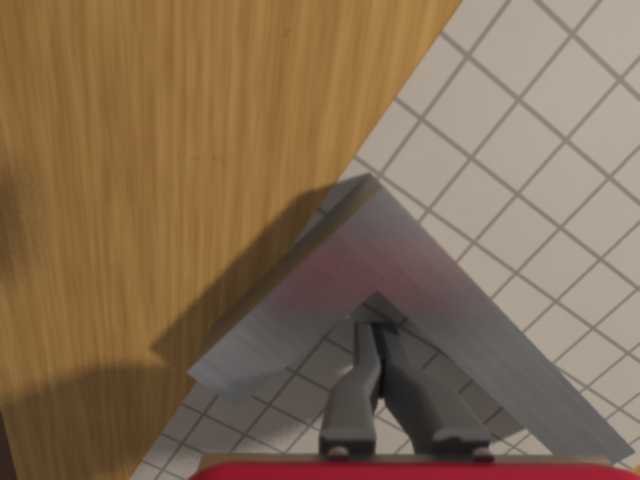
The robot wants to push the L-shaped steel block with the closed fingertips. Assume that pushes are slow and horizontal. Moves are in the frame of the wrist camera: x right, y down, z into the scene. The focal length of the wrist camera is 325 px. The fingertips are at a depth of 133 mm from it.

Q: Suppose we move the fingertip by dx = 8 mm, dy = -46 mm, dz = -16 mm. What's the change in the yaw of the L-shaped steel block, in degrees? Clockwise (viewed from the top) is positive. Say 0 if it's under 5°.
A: 17
